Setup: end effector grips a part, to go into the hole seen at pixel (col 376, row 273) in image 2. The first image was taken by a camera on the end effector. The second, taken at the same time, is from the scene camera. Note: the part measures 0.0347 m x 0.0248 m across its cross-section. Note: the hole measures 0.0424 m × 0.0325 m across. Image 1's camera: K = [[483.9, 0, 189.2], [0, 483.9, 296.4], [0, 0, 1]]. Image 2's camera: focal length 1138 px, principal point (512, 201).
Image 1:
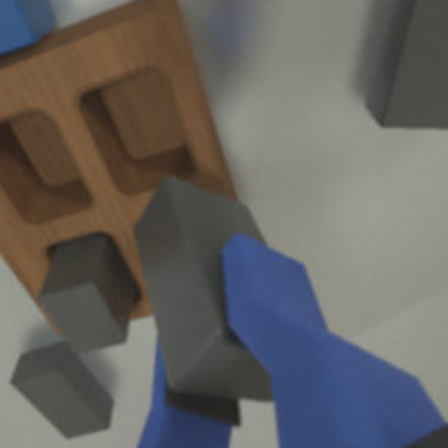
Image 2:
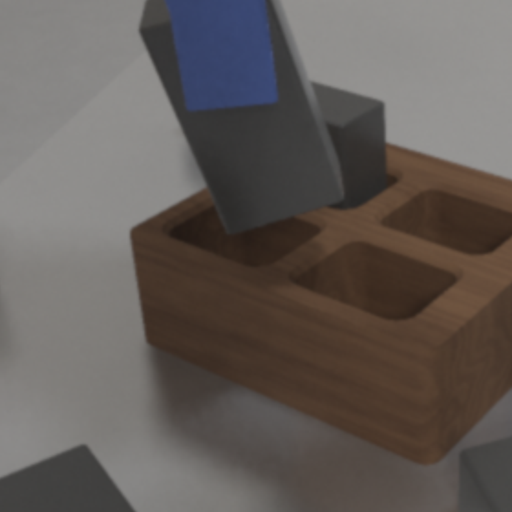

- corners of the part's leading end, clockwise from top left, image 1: (165, 175), (247, 206), (212, 255), (133, 230)
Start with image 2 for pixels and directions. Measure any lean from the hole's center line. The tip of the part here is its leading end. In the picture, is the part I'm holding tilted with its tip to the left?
No
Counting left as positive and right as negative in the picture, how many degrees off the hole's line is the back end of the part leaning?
15°
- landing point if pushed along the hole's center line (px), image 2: (291, 271)
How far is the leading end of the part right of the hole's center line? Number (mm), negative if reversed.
-26
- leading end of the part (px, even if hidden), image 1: (191, 218)
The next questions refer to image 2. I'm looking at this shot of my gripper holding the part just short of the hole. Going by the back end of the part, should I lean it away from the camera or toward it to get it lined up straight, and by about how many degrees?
Away from the camera, 2°
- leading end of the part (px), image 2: (285, 198)
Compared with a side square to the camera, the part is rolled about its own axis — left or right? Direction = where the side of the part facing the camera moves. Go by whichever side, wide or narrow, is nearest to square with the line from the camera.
left
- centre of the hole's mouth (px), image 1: (138, 140)
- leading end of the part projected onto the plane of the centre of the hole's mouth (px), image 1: (192, 184)
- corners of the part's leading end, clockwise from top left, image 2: (231, 195), (337, 163), (342, 201), (229, 235)
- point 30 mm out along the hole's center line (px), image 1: (129, 179)
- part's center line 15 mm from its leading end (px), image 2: (268, 155)
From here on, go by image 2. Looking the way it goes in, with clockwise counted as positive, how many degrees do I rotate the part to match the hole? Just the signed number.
+42
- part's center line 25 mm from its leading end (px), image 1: (209, 266)
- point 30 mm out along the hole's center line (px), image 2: (373, 186)
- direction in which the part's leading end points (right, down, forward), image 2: [0.22, 0.82, 0.53]
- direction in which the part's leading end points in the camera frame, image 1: [-0.22, -0.71, 0.67]
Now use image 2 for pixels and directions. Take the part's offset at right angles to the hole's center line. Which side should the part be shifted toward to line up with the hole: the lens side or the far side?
the lens side
